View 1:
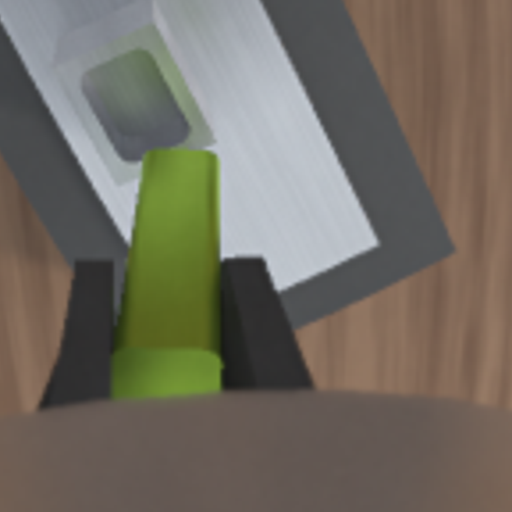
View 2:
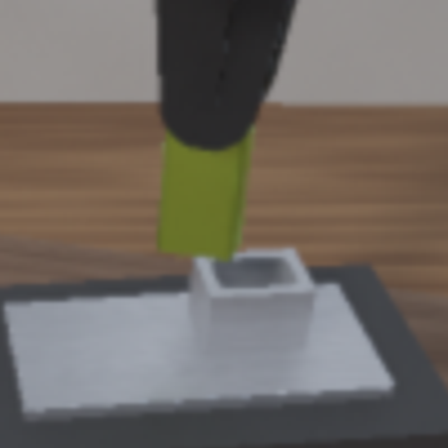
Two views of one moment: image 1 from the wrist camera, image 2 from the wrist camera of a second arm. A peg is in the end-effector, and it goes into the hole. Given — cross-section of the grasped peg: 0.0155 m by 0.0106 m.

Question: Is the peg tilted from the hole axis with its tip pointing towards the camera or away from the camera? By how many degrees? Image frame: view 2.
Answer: 5 degrees towards
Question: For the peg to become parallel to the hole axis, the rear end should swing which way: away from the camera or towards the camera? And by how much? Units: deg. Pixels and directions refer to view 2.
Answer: 5 degrees towards
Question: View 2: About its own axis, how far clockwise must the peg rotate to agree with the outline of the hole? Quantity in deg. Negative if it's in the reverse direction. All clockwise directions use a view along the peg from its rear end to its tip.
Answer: -26
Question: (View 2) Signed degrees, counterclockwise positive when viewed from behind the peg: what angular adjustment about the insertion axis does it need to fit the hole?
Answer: +26
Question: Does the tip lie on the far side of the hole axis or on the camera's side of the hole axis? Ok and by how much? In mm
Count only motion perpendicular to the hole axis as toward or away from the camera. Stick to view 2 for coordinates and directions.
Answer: 5 mm to the camera's side
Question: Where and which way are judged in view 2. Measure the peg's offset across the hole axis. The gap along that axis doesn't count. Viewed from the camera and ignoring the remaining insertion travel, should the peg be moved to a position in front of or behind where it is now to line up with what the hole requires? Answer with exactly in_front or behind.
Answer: behind
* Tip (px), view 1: (180, 197)
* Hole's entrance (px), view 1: (135, 107)
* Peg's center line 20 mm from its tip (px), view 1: (174, 277)
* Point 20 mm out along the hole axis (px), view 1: (136, 168)
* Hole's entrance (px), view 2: (253, 272)
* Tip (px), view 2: (198, 245)
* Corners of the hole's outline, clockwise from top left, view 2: (207, 260), (285, 255), (301, 285), (220, 290)
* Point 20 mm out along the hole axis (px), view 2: (266, 186)
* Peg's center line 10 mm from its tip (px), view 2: (203, 199)
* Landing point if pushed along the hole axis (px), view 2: (194, 278)
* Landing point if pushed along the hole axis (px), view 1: (177, 172)
